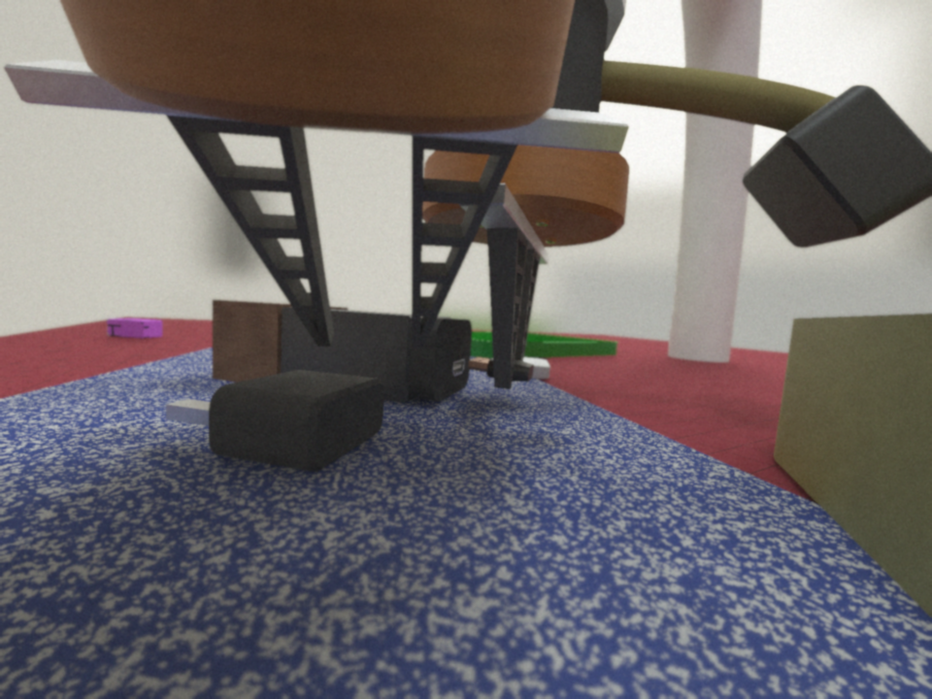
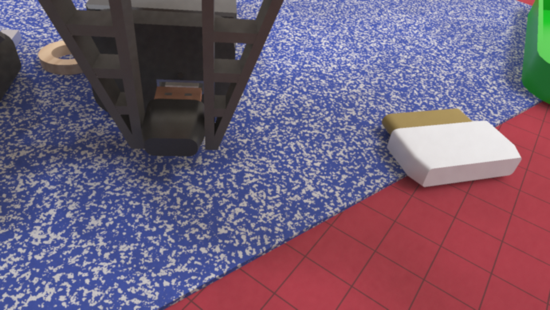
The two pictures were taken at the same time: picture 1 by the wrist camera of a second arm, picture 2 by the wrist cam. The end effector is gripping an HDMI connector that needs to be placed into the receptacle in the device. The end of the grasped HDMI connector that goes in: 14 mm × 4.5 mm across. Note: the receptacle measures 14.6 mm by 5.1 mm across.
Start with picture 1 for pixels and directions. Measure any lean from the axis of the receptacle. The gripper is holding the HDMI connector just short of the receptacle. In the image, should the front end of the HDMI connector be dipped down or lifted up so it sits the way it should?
down

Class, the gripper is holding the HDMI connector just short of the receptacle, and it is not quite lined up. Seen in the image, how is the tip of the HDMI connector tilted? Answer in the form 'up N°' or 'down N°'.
up 3°

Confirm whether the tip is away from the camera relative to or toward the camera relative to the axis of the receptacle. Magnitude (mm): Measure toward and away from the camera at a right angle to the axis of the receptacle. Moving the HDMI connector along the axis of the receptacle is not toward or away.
toward, 0.2 mm

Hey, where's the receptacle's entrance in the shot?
(458, 367)

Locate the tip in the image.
(472, 363)

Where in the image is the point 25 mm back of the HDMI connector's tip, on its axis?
(526, 372)

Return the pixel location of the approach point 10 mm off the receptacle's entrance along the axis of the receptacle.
(479, 369)

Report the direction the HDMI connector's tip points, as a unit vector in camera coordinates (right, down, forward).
[-0.94, -0.14, 0.30]

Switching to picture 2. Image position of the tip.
(179, 92)

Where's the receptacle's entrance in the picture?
(181, 88)

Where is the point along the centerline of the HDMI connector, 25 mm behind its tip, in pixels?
(171, 143)

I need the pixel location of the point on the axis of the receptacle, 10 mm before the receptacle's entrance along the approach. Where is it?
(179, 104)

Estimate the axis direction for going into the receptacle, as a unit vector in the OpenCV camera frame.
[-0.09, -0.64, 0.77]

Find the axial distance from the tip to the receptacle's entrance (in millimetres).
6.6 mm

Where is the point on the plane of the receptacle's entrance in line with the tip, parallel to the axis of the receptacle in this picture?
(181, 82)

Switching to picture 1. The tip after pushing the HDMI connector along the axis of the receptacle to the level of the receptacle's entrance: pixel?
(459, 362)

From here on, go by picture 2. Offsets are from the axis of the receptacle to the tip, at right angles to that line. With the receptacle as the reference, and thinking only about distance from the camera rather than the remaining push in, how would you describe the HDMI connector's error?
Closer to the camera than the target

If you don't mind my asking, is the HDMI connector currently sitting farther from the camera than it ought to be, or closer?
closer
